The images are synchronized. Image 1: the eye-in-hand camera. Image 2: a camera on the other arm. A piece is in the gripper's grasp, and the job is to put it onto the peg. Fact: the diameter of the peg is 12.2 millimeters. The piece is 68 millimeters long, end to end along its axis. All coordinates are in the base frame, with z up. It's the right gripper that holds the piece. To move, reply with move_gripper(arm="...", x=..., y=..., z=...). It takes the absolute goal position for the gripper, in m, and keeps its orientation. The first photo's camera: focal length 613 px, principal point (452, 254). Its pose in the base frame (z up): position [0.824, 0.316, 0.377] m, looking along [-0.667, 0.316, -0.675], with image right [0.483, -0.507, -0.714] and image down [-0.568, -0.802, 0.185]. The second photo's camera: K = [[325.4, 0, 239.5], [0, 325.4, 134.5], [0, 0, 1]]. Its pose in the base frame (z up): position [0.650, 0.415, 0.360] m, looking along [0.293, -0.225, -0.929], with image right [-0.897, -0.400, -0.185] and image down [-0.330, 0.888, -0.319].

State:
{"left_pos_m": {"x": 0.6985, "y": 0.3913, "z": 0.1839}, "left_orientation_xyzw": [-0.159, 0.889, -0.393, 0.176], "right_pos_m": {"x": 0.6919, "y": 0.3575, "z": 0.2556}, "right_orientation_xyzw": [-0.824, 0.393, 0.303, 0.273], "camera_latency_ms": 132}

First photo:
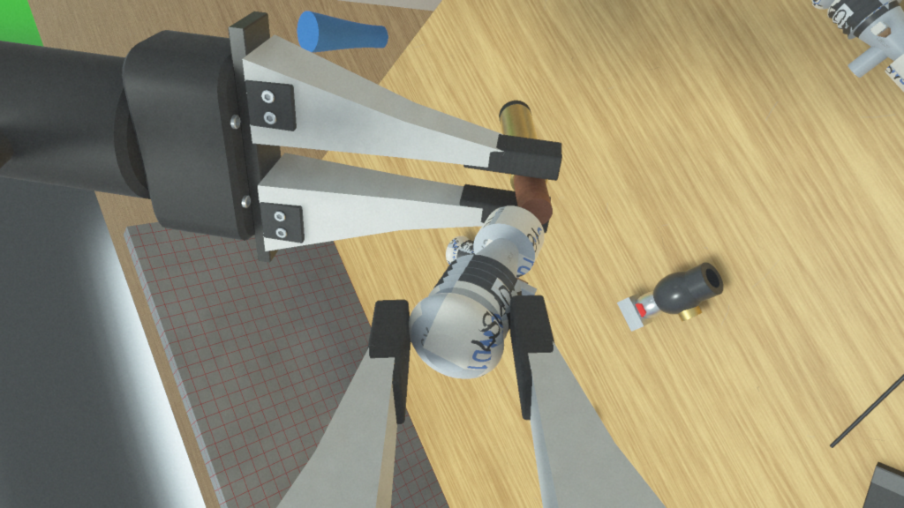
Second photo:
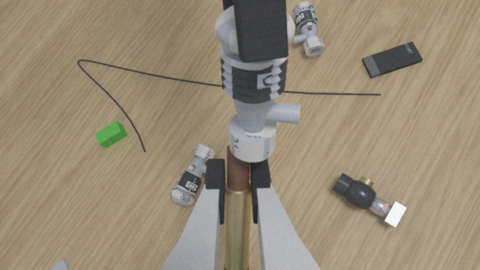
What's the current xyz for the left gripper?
{"x": 0.6985, "y": 0.3913, "z": 0.1839}
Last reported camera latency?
132 ms
